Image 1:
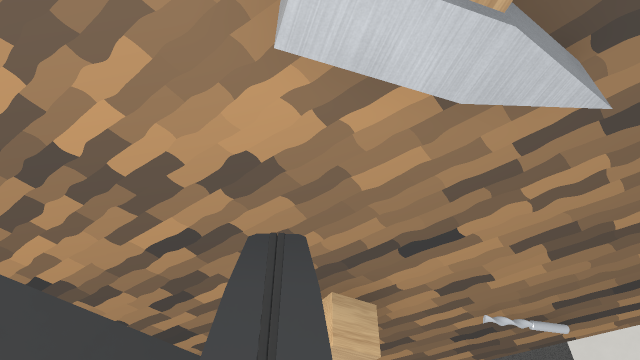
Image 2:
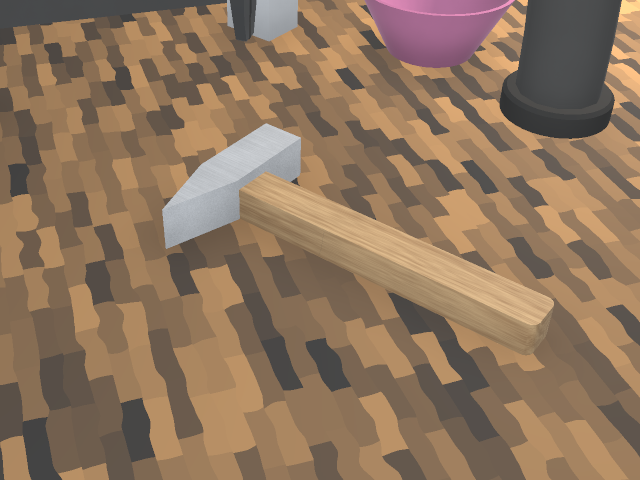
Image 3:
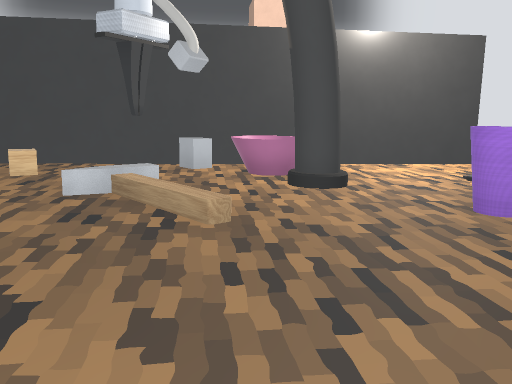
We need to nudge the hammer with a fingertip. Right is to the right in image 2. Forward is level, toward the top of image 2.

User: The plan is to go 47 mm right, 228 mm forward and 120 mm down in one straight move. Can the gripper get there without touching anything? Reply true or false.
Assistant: false
